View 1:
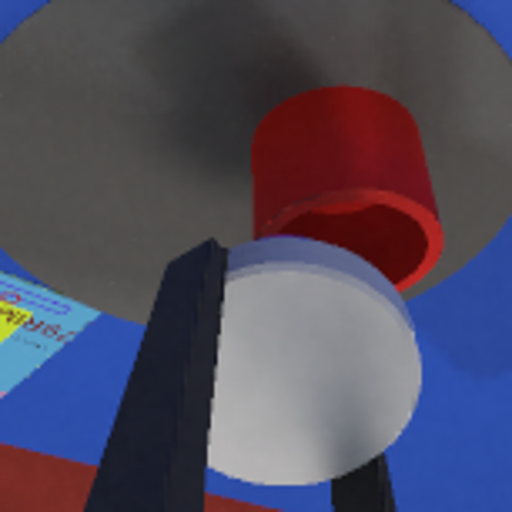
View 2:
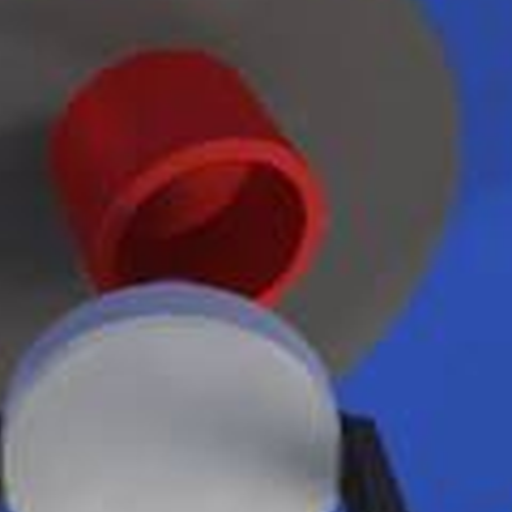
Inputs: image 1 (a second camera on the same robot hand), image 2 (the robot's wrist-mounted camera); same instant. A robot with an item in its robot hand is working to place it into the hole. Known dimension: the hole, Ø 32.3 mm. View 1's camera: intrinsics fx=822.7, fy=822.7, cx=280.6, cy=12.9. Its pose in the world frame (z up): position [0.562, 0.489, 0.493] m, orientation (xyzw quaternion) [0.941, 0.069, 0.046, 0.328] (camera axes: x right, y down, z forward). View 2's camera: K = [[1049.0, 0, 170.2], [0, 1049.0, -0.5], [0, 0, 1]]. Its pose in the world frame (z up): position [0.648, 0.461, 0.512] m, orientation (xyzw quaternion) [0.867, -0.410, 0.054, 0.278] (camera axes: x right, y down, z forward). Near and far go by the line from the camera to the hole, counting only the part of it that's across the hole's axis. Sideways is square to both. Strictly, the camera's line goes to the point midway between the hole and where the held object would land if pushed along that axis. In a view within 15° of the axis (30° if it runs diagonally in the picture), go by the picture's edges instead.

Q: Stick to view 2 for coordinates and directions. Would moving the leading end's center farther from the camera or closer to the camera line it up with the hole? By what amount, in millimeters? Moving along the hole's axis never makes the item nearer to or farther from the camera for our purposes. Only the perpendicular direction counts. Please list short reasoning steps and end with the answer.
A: View 2: leading end at [170, 355], hole at [212, 244]
View 1: leading end at [284, 294], hole at [348, 252]
Let g be the gap along the axis, d the offset away from view 2's camera, and s the offset to the right in view 2
s ≈ -13.1 mm
In view 2 it looks 10.9 mm out along the axis: 0.71 g + 0.7 d + 0.04 s = 10.9
In view 1 it looks -12.9 mm across the axis (right is positive): -0.67 d + 0.74 s = -12.9
Solving: g = 11.4 mm, d = 4.8 mm
Answer: 4.8 mm closer
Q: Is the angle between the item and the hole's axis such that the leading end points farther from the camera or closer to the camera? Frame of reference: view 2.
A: farther
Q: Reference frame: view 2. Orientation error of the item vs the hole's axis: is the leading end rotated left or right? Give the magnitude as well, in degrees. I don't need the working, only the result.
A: 14 deg right
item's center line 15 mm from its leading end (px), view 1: [285, 349]
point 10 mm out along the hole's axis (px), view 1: [354, 296]
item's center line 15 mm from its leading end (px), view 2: [170, 425]
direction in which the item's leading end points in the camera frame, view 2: [0.00, -0.30, 0.95]
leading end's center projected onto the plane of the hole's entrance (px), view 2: [147, 303]
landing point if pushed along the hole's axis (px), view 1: [282, 243]
